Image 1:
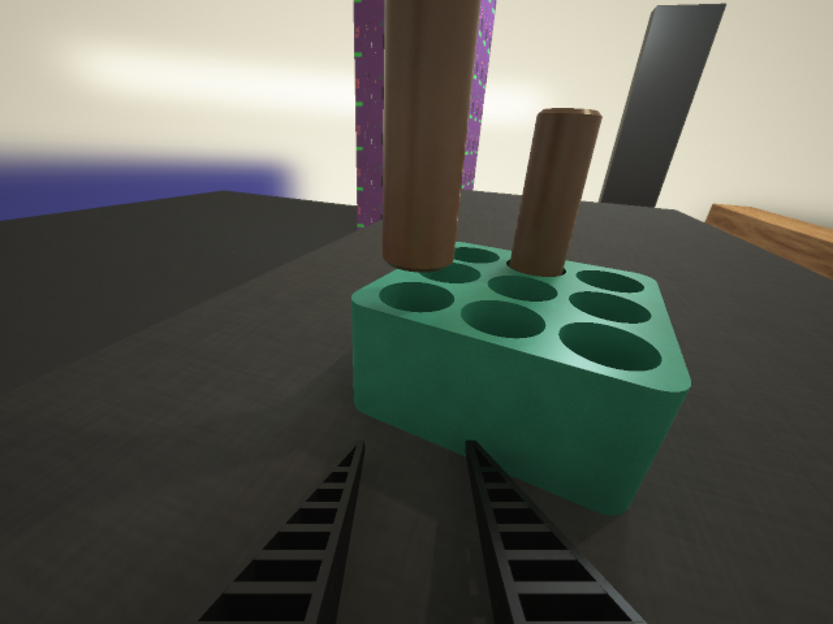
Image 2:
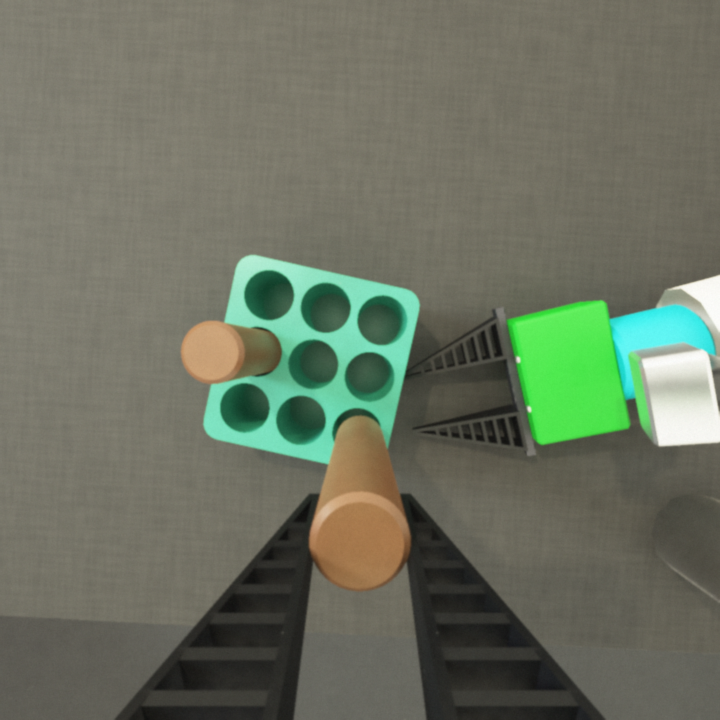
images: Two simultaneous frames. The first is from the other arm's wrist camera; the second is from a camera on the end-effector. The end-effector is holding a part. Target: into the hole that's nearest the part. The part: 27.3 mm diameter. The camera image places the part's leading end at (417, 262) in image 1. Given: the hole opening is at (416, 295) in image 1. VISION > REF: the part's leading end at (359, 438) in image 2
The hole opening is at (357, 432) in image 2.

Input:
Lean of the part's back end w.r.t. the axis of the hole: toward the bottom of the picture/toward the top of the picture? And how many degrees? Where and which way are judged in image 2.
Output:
0.2° down
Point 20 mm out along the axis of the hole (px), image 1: (419, 247)
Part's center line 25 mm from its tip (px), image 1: (421, 193)
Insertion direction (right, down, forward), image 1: [-0.06, 0.89, 0.45]
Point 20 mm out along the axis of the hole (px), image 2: (356, 440)
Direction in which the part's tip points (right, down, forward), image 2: [0.00, -0.03, 1.00]
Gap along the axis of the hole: 14.8 mm
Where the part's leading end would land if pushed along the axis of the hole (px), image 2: (359, 432)
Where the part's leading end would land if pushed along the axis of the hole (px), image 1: (415, 297)
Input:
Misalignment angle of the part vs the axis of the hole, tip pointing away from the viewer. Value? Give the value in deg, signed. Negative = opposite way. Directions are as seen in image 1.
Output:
0.0
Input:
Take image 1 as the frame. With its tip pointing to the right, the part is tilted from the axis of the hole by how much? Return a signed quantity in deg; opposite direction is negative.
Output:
0.2
